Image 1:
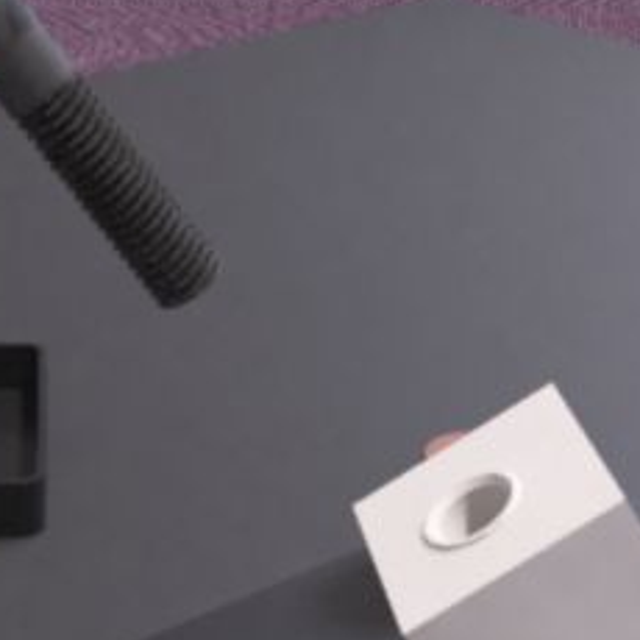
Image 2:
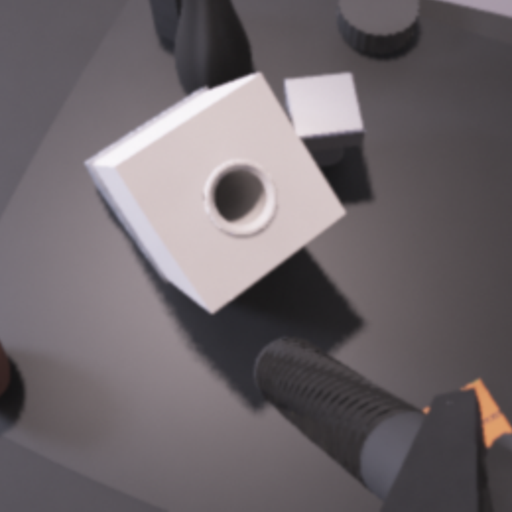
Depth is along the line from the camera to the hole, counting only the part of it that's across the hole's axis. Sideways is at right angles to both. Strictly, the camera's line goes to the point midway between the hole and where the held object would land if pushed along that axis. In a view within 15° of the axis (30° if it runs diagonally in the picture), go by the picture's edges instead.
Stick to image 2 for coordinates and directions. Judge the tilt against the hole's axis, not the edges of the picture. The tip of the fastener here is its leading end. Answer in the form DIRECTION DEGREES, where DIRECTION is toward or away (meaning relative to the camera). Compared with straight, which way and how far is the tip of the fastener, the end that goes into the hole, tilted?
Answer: toward 2
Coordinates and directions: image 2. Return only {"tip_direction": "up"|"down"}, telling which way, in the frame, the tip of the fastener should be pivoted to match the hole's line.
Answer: {"tip_direction": "down"}
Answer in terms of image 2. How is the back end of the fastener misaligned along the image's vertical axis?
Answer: Tilted down
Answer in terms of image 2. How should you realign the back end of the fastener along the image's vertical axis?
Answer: Tilt it up
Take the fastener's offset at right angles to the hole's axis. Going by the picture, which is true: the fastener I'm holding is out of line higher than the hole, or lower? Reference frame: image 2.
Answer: lower
